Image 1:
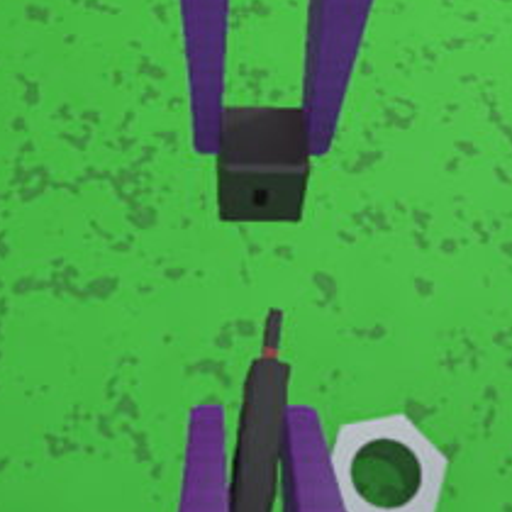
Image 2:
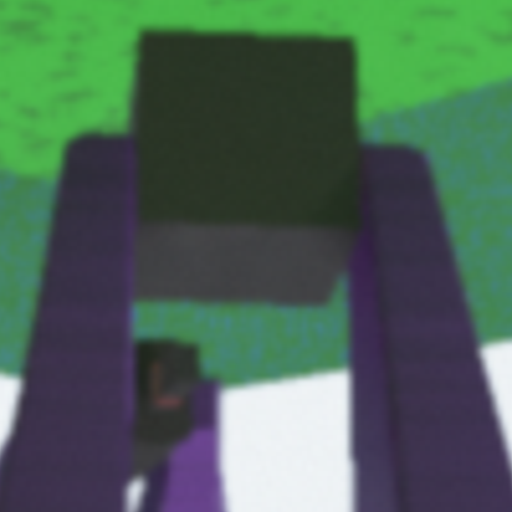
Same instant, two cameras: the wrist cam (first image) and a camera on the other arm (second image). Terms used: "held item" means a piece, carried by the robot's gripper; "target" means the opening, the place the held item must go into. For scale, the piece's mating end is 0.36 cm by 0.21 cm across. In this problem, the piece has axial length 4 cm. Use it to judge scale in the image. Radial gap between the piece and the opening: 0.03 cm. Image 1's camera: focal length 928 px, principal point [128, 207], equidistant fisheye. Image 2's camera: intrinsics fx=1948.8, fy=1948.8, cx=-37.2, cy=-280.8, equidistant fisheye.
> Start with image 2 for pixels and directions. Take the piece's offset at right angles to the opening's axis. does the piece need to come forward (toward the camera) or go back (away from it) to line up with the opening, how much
back, 2.2 mm
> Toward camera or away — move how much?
2.2 mm away from the camera.
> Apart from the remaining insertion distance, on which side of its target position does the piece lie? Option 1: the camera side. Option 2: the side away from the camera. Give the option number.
1
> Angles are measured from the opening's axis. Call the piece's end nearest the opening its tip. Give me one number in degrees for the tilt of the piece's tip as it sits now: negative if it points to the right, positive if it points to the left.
-9°
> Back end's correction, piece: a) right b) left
a
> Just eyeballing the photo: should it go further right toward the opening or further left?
It should go further left.
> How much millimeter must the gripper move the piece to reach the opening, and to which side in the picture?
1.0 mm to the left
